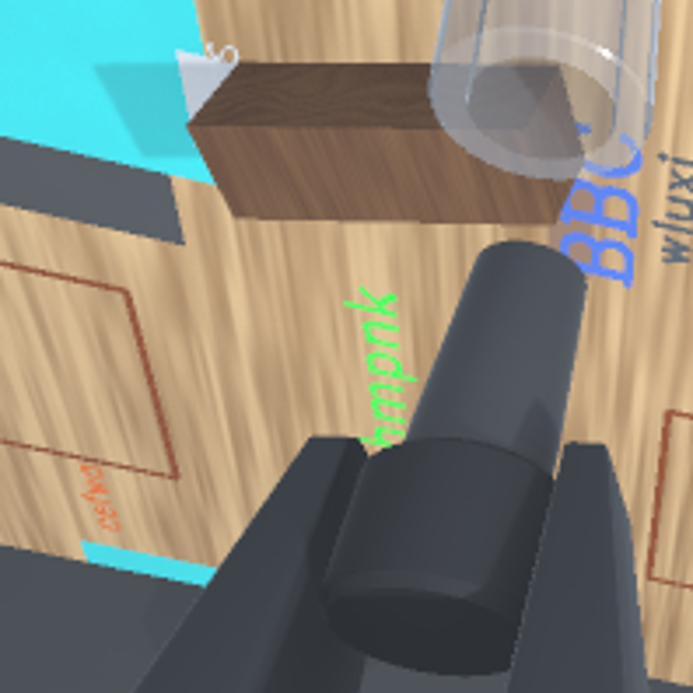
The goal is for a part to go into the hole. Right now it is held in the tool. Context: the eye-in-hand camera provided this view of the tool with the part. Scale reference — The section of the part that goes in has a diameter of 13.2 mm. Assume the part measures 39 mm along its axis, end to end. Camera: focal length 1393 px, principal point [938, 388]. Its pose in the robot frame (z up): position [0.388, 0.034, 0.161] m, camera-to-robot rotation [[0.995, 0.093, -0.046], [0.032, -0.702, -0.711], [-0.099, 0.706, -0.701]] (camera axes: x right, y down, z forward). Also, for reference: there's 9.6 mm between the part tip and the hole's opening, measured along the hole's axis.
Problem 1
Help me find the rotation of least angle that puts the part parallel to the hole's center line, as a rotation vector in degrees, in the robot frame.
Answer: [4, 6, 1]

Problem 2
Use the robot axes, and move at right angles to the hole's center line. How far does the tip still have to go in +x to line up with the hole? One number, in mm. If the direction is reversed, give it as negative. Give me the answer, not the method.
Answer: 3.2

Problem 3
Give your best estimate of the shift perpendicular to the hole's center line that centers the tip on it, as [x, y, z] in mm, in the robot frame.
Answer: [3.2, 13.1, 2.3]

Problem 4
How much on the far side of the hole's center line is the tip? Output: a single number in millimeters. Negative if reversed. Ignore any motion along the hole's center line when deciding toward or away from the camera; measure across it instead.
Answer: 13.7

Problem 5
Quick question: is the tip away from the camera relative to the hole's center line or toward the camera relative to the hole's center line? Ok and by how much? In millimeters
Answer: away, 13.7 mm

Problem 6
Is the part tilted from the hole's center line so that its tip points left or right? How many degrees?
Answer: right, 6.7 deg

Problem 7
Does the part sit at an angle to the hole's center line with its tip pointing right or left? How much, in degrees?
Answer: right, 6.7 deg

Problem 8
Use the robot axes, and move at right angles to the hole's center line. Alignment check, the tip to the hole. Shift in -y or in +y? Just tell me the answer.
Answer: +y

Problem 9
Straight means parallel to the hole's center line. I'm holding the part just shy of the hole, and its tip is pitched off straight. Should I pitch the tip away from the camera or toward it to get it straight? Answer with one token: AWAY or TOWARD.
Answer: TOWARD

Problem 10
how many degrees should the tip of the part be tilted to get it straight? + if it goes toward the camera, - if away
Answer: +1.8°
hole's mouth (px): [542, 110]
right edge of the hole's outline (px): [616, 123]
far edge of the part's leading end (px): [526, 310]
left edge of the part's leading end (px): [474, 264]
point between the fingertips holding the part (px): [478, 473]
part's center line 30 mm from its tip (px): [456, 541]
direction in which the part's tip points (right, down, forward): [0.04, -0.81, 0.59]
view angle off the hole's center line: 47.3 deg
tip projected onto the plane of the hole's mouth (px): [540, 202]
